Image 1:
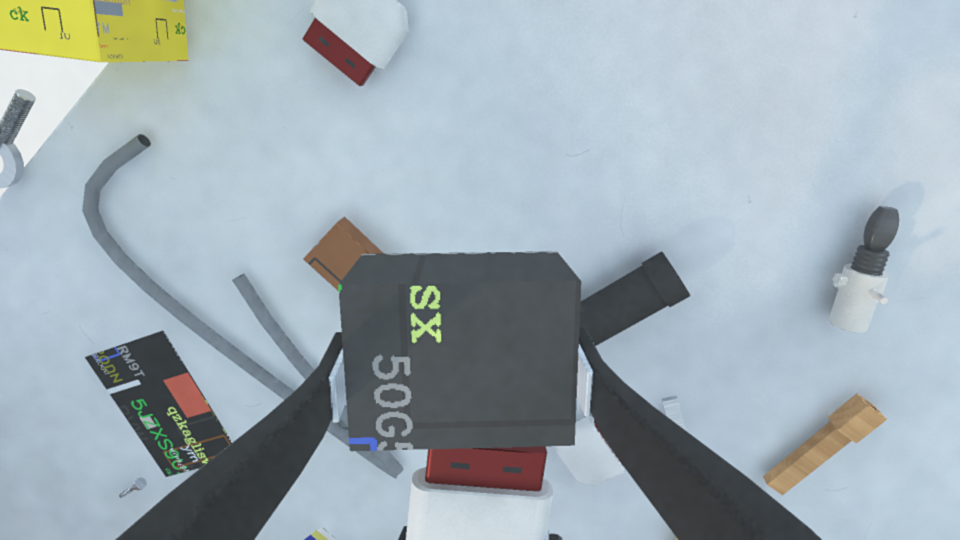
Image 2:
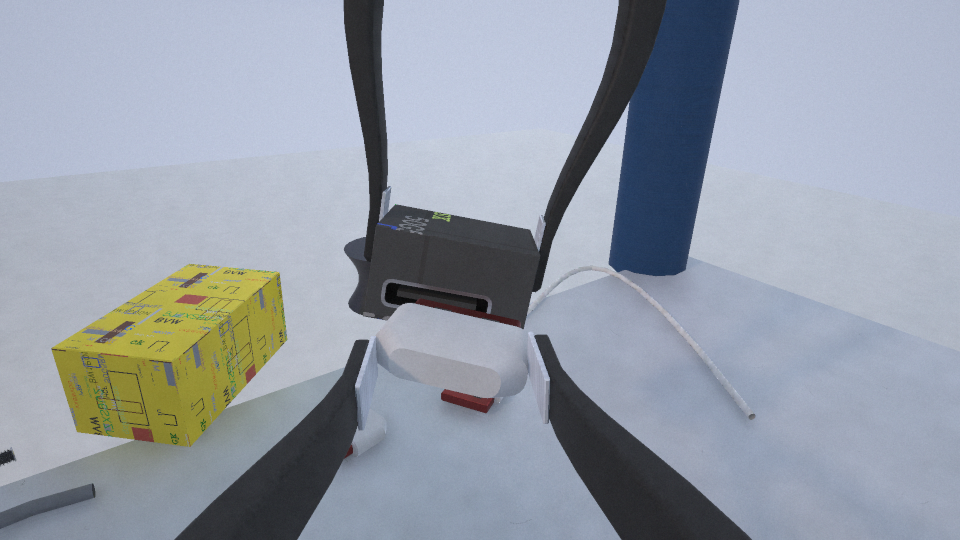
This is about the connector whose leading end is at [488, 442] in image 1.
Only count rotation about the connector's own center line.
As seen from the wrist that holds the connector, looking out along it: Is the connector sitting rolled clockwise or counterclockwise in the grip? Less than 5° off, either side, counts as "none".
clockwise
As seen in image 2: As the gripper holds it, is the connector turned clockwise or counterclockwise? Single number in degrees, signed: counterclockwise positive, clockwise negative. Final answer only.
-11.5
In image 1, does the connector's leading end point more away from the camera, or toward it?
toward
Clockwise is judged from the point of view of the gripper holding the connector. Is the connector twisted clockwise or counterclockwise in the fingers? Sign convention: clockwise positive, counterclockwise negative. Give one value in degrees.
+11.5
